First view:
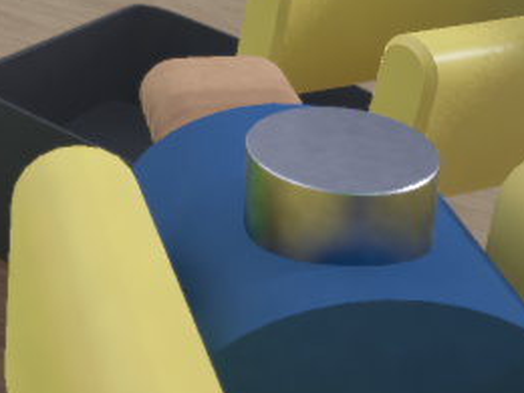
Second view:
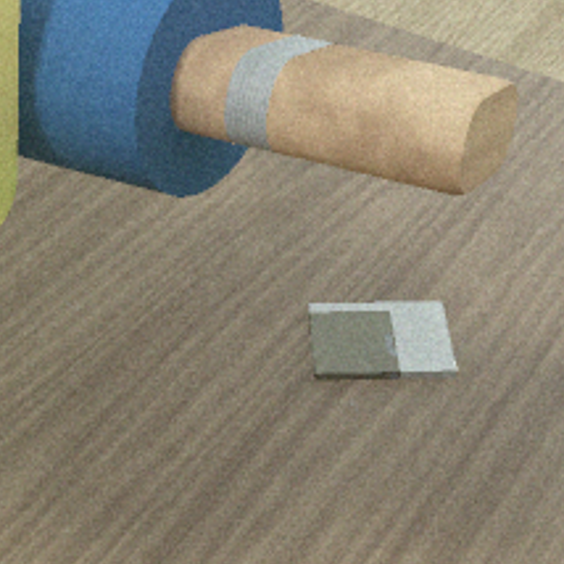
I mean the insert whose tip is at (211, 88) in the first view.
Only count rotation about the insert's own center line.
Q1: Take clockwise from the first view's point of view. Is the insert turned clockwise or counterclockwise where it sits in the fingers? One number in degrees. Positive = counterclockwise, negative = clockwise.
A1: 5
